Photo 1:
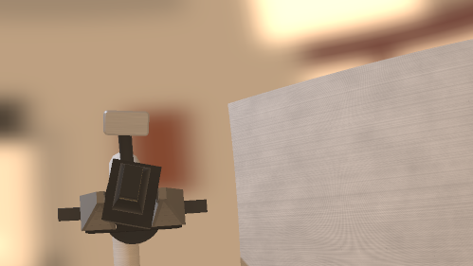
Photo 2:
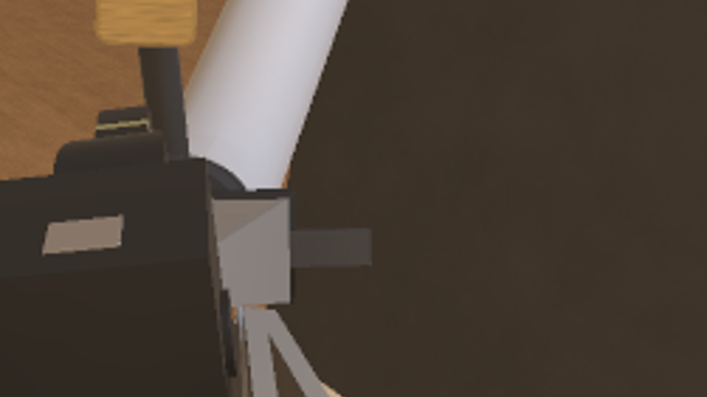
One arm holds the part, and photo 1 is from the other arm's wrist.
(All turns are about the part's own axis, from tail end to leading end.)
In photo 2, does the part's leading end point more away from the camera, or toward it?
Away
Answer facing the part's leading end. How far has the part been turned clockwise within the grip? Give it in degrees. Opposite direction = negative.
14
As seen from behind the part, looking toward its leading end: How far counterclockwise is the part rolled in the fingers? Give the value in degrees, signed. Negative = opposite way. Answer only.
14
